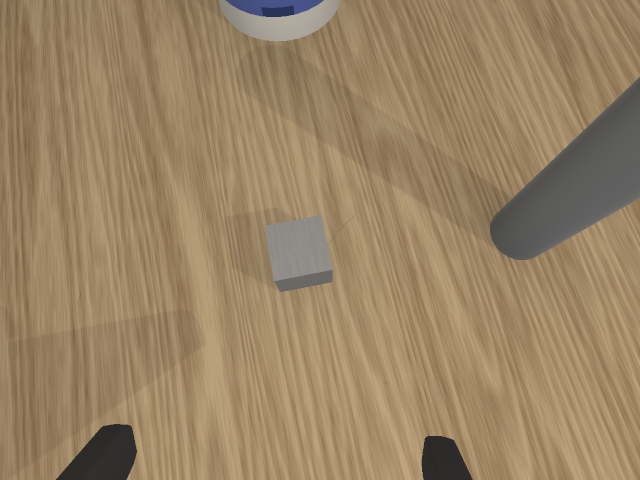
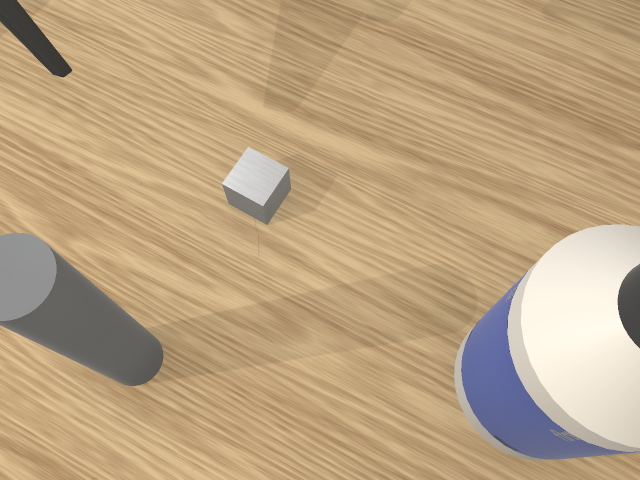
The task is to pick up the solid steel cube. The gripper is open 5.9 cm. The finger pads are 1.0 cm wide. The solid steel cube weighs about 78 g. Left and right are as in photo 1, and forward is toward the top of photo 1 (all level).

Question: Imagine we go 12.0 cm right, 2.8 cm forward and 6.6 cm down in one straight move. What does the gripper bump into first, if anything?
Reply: Nothing
